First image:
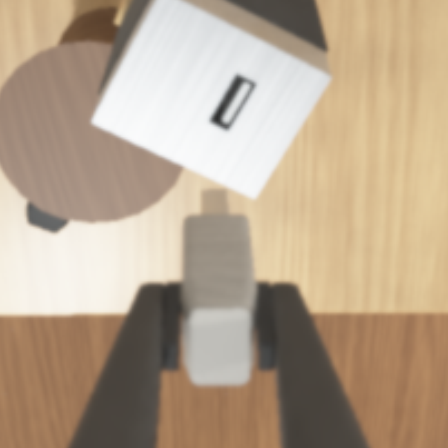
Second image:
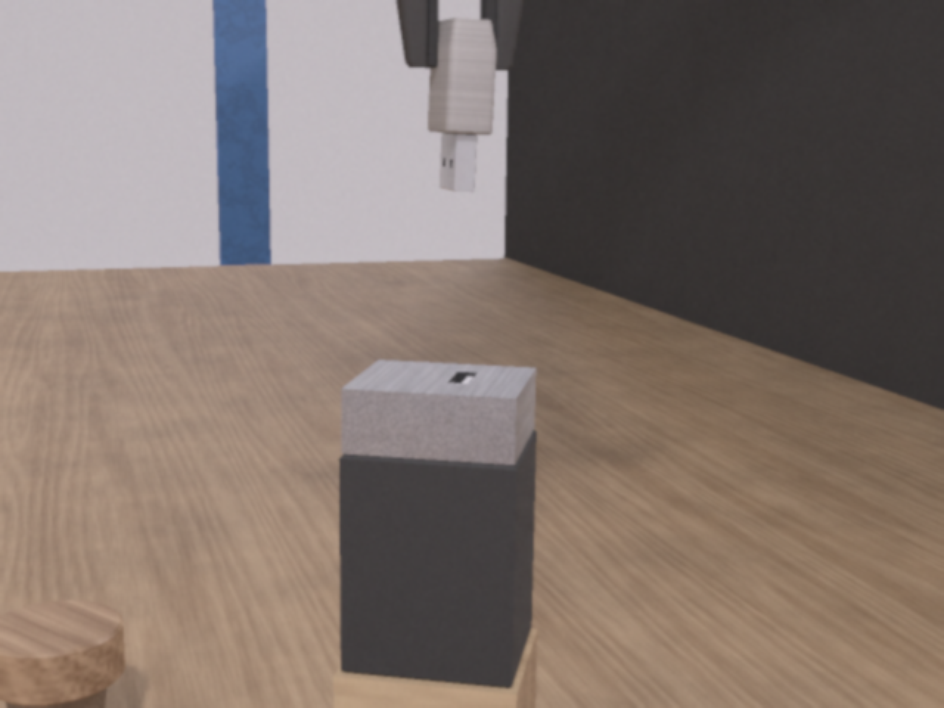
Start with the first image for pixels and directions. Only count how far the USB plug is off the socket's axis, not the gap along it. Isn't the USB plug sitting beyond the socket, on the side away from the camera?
Yes

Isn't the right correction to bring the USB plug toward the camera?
Yes

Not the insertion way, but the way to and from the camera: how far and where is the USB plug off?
3 mm too far from the camera

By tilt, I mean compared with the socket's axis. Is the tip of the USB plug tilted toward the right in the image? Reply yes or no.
no

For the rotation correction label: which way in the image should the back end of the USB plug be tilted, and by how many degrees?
Left, 2.2°

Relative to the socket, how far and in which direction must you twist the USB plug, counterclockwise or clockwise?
Twist it 27.9° clockwise.

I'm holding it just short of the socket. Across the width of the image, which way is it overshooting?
To the left.
